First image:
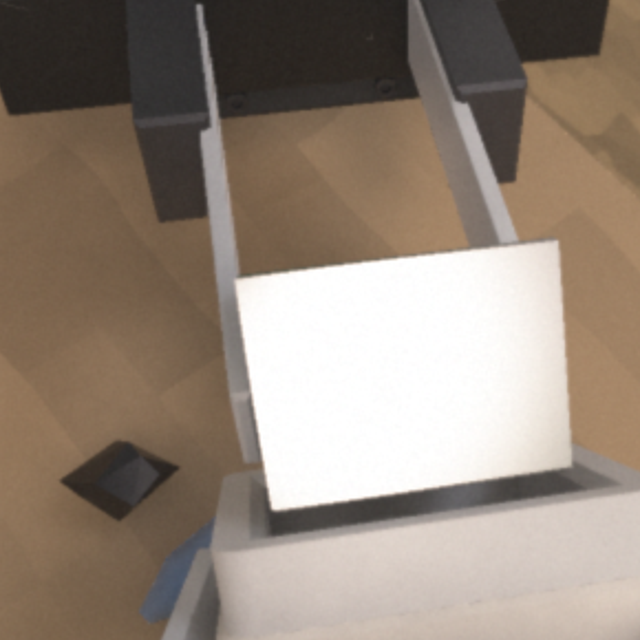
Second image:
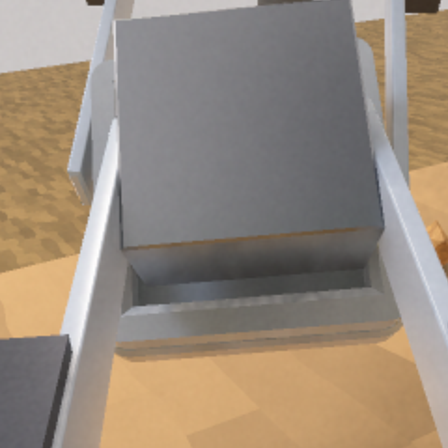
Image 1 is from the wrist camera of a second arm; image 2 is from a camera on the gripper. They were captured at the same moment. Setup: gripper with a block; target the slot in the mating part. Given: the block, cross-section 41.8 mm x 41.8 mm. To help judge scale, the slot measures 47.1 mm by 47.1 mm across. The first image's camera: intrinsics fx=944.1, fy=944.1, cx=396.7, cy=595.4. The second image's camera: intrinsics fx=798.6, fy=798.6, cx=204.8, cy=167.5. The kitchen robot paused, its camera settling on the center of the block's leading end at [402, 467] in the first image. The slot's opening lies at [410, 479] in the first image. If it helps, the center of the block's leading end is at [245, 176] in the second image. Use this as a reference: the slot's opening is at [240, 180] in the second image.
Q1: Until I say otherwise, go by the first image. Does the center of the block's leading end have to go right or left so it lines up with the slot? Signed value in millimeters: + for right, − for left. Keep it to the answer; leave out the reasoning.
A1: +1

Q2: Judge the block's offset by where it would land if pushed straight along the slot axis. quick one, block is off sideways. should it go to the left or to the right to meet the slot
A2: to the right

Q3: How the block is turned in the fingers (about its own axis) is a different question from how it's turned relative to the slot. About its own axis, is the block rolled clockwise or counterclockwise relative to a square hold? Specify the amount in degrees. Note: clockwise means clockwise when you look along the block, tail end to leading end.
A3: counterclockwise, 1°

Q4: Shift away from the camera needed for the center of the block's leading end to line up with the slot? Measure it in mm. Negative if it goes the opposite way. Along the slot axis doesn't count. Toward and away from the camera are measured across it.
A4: 0
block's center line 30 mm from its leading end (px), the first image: [379, 267]
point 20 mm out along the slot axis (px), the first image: [395, 350]
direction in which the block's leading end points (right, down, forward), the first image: [0.12, 0.94, 0.31]
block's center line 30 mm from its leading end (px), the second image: [241, 118]
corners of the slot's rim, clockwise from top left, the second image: [122, 87], [341, 66], [372, 285], [131, 305]
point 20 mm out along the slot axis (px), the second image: [237, 145]
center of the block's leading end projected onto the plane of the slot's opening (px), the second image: [245, 179]
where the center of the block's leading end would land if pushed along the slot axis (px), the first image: [403, 480]
